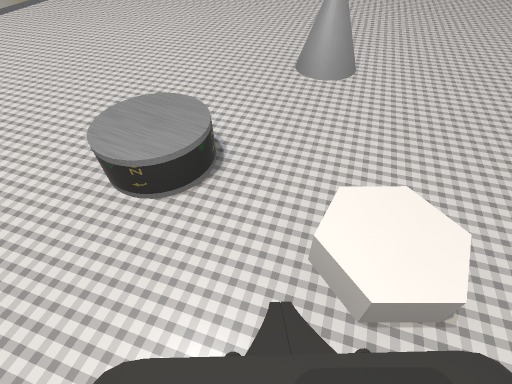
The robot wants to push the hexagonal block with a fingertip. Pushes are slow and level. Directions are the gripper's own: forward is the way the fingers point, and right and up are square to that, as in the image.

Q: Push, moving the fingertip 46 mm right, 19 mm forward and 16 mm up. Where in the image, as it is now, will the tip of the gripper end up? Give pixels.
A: (365, 259)

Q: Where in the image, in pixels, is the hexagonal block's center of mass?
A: (384, 247)

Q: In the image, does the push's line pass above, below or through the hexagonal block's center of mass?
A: Through it

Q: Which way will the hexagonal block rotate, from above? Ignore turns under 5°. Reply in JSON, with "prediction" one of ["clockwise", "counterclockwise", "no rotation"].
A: {"prediction": "no rotation"}

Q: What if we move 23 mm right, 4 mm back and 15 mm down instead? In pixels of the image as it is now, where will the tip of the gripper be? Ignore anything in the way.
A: (332, 343)
